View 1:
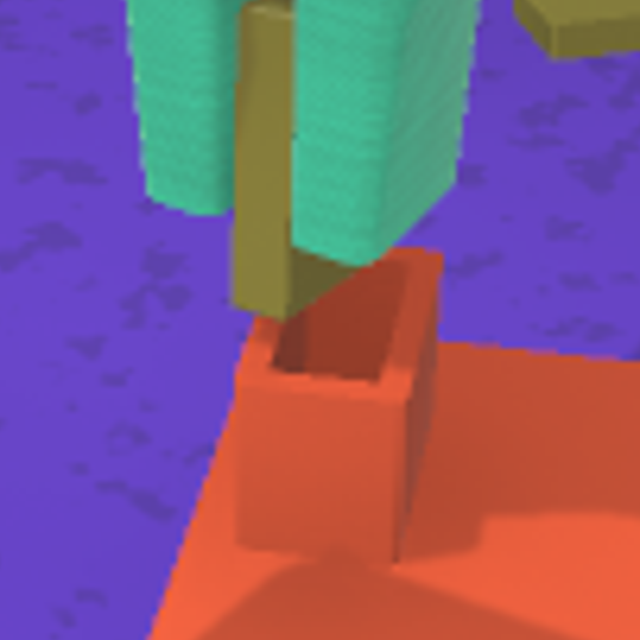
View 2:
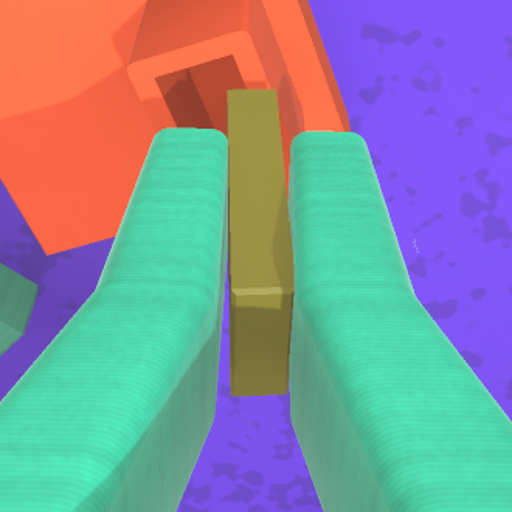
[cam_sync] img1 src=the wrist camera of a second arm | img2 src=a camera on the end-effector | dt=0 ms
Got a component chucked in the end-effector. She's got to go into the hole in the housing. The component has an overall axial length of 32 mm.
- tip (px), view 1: (304, 285)
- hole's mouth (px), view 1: (342, 314)
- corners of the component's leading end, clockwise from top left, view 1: (237, 308), (322, 251), (368, 263), (284, 322)
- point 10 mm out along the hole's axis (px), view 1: (345, 231)
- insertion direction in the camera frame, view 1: [0.00, 0.77, 0.63]
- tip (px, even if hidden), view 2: (250, 138)
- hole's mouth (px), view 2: (222, 133)
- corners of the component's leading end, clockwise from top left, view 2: (230, 90), (272, 89), (268, 183), (230, 184)
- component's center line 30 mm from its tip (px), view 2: (260, 334)
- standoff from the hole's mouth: 3 mm
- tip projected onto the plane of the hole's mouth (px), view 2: (250, 126)
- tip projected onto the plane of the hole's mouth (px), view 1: (303, 308)
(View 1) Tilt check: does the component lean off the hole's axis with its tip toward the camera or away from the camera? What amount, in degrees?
toward, 8°
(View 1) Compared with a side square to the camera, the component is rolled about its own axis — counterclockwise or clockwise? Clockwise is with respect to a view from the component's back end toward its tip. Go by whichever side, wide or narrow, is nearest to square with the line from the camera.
clockwise
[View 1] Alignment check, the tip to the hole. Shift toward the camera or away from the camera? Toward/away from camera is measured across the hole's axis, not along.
toward
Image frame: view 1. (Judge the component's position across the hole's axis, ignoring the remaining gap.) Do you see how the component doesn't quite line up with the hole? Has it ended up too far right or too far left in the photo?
It's ended up too far left.
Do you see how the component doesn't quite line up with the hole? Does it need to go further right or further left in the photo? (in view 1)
It needs to go further right.
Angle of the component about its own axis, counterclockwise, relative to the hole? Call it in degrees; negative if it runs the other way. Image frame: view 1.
-20
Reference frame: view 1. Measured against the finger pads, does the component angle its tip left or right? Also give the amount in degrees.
Unclear from this view: probably between 32° left and 11° right. A closer look or another angle would help.
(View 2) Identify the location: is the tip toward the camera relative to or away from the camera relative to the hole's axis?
toward
